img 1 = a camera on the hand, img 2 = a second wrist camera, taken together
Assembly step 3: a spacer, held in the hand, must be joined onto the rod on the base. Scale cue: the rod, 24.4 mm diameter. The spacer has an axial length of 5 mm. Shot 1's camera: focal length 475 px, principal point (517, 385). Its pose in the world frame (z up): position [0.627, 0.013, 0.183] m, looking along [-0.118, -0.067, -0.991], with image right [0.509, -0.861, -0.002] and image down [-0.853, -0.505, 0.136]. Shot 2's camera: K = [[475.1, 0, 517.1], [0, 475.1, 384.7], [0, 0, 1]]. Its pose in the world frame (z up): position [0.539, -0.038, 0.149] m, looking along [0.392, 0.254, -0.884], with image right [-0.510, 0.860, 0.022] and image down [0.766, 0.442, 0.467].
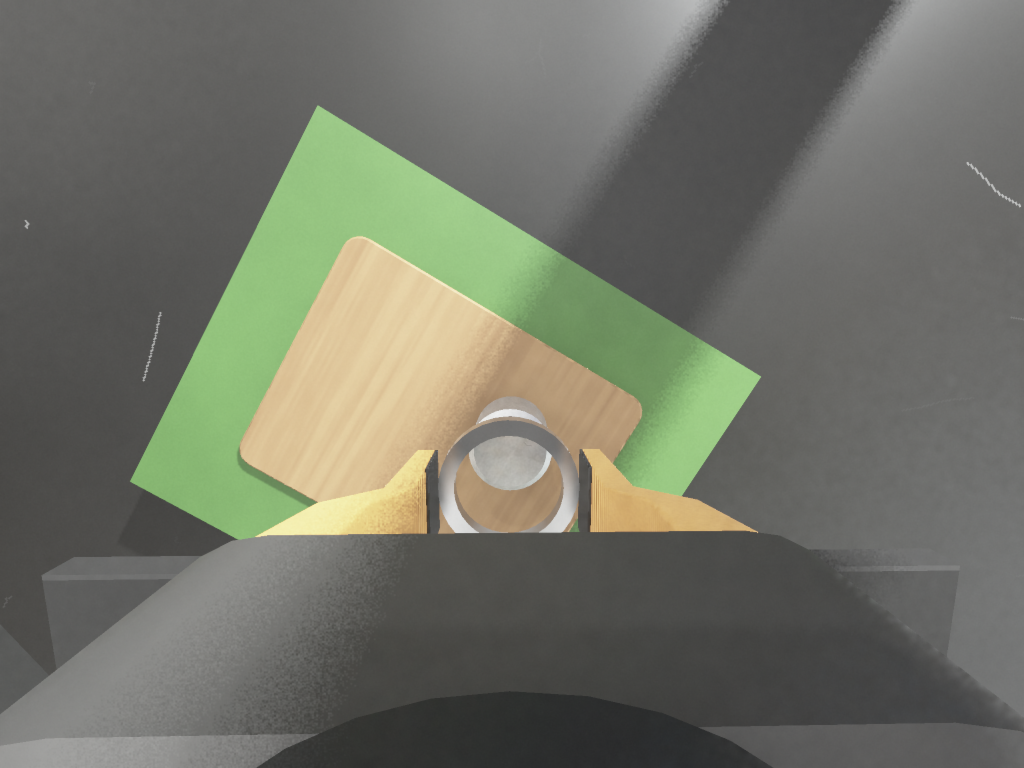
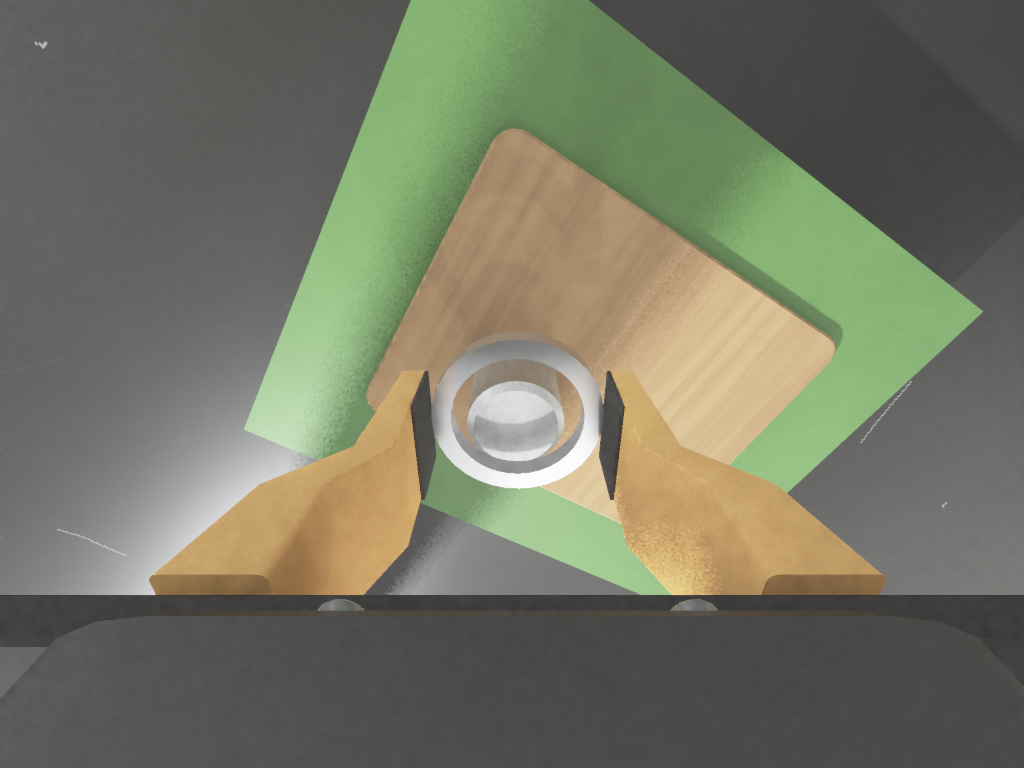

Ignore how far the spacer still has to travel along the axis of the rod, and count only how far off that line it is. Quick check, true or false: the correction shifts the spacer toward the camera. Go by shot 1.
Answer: True
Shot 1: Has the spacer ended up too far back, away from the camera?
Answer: Yes
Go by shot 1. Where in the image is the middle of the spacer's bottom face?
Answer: (508, 482)
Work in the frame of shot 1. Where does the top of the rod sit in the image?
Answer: (510, 451)
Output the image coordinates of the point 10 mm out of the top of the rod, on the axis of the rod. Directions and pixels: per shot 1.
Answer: (509, 462)
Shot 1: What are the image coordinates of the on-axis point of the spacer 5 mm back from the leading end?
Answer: (508, 489)
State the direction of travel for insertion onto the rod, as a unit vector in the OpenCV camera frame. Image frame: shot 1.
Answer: [0.00, -0.14, 0.99]
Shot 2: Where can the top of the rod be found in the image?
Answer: (516, 427)
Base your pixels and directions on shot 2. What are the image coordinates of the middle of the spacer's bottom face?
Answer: (517, 408)
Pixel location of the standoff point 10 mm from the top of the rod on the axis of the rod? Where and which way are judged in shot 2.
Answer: (516, 451)
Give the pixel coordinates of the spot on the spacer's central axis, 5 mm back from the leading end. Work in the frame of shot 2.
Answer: (517, 419)
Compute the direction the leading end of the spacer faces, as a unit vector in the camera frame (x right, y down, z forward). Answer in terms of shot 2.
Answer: [0.00, -0.46, 0.89]
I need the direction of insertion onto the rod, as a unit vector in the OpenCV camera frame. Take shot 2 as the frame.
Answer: [-0.02, -0.47, 0.88]
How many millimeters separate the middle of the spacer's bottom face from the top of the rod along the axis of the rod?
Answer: 4 mm
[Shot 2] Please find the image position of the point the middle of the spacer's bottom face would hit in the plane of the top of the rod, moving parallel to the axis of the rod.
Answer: (517, 400)
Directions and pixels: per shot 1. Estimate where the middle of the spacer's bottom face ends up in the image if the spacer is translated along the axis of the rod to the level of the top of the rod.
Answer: (509, 478)
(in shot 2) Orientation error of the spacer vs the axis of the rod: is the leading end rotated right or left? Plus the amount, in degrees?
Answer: Right, 1°
